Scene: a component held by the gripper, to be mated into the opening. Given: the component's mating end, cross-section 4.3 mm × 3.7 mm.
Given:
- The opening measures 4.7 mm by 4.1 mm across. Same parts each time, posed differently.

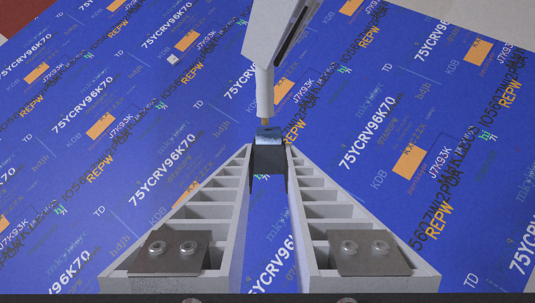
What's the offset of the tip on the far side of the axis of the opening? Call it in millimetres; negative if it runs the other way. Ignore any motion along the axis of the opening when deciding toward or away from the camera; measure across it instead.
0.0
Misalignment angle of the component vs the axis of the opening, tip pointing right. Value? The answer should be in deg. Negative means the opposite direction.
+1
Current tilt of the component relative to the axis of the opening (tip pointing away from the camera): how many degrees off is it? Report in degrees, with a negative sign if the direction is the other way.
+4
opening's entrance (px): (268, 129)
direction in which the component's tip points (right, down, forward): [0.02, 0.91, 0.41]

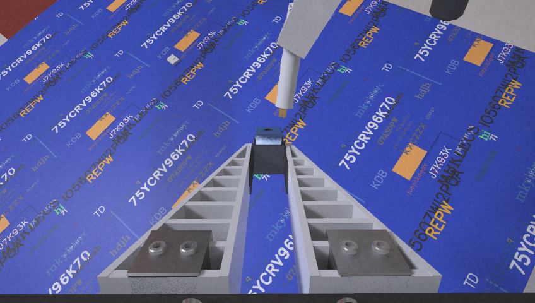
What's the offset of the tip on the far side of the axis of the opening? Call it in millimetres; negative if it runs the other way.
+0.9
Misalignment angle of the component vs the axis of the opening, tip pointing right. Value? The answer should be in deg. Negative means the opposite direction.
-7
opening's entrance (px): (268, 129)
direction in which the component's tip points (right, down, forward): [-0.12, 0.93, 0.35]

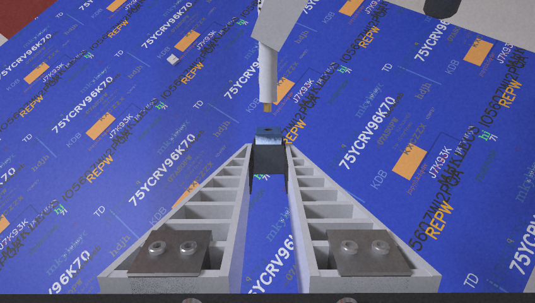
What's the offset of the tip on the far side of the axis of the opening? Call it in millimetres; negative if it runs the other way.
0.0
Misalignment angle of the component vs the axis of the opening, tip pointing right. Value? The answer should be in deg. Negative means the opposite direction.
0
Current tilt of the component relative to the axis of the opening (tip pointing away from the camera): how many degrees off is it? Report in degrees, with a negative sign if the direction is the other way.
0
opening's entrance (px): (268, 129)
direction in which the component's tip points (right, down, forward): [0.01, 0.94, 0.35]

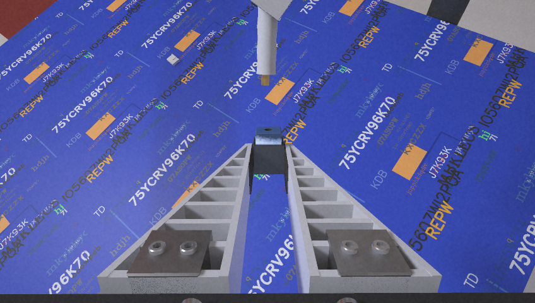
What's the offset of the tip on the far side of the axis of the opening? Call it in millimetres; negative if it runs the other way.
-2.4
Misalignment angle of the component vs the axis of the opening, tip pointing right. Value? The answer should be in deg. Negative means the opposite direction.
-2
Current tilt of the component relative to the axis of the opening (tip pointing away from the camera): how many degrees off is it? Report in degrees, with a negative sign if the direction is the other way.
0
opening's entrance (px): (268, 129)
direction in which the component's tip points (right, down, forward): [-0.03, 0.94, 0.35]
